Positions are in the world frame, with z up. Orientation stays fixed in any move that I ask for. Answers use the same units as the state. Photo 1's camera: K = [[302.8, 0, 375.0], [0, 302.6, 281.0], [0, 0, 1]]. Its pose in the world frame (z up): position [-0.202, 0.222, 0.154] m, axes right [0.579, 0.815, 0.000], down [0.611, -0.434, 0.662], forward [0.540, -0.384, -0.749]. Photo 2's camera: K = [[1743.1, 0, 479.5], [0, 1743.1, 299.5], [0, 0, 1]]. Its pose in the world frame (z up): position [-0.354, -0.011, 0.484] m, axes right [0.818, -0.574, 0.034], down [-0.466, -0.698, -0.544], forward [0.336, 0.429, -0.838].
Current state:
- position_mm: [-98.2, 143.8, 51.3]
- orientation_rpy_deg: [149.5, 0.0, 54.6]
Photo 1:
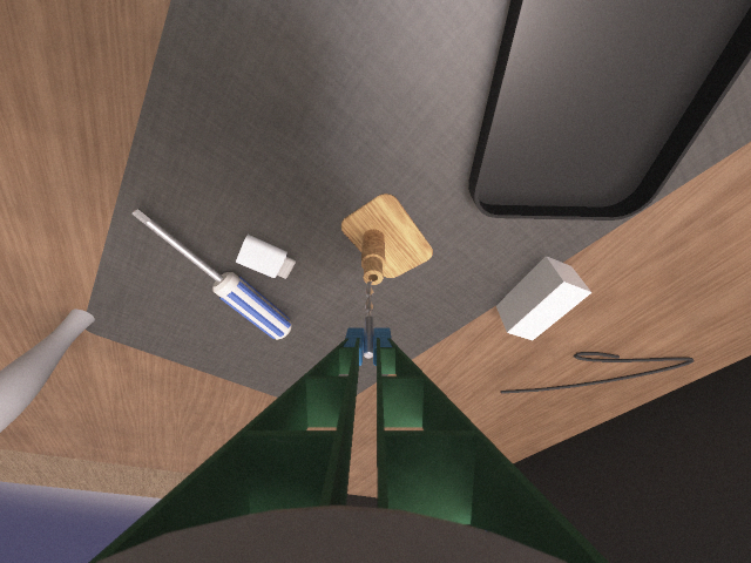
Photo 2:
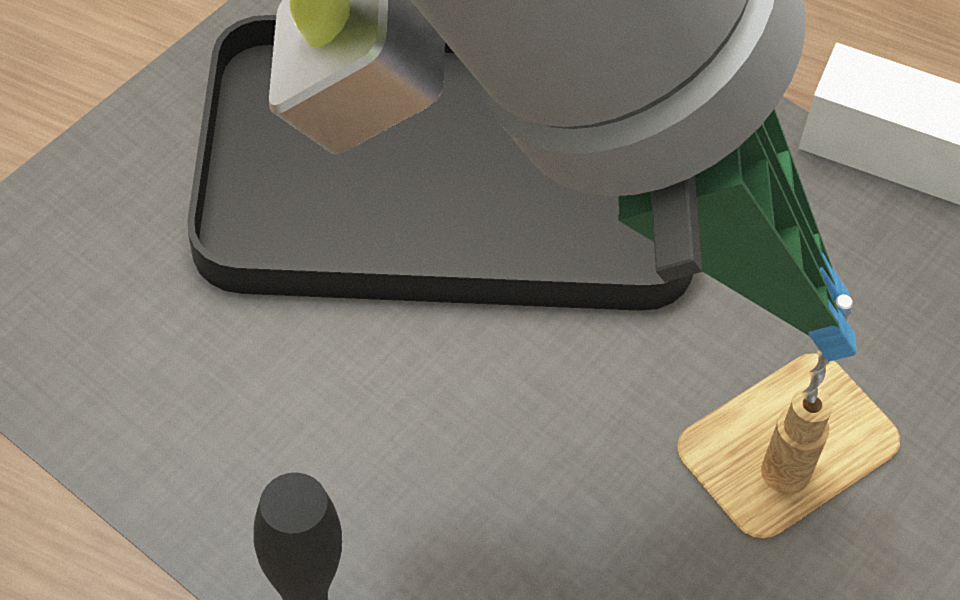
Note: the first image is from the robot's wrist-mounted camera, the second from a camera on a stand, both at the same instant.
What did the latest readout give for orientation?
[149.5, 0.0, 54.6]
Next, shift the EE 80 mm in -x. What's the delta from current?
[-80.0, 0.0, 0.0]
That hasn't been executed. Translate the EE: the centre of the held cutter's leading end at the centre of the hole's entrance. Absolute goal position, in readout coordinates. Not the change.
[-94.5, 143.7, 43.4]
